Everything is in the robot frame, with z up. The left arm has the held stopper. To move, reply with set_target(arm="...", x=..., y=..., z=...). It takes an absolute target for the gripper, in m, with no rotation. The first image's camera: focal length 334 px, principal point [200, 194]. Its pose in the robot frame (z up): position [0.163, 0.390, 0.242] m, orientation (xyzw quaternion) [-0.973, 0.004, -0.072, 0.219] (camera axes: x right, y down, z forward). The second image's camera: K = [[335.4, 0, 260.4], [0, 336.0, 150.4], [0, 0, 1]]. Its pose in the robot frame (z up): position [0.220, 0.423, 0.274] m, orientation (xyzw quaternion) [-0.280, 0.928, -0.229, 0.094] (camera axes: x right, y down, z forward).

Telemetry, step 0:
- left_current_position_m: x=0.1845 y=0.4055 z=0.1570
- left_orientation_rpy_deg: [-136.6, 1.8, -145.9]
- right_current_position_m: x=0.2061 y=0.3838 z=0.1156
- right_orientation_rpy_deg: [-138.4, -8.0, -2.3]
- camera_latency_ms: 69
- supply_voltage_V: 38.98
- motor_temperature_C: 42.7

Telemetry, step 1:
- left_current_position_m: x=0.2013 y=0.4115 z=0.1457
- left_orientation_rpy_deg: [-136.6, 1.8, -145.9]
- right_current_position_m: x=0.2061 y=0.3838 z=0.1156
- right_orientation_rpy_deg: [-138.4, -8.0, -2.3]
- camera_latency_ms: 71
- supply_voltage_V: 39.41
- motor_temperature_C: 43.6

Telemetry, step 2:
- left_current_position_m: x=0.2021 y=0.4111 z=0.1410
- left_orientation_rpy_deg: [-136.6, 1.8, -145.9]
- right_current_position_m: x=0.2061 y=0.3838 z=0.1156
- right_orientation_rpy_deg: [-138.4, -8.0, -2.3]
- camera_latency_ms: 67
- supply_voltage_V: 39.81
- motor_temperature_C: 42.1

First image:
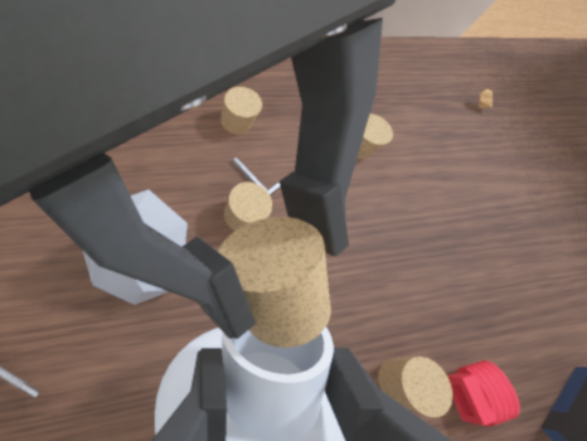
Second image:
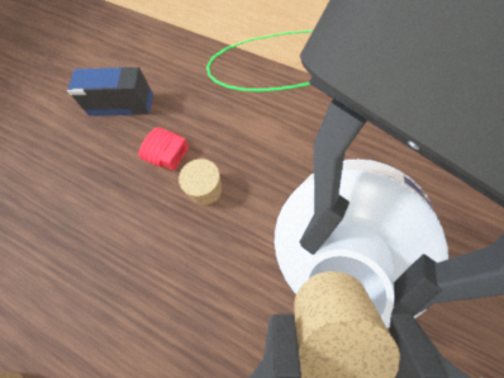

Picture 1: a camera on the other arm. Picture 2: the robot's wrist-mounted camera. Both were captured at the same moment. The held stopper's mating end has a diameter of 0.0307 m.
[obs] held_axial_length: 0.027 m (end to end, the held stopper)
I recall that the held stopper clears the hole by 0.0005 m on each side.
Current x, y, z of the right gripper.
x=0.2061 y=0.3838 z=0.1156
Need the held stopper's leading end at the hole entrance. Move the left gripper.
set_target(arm="left", x=0.1990, y=0.4037, z=0.1370)
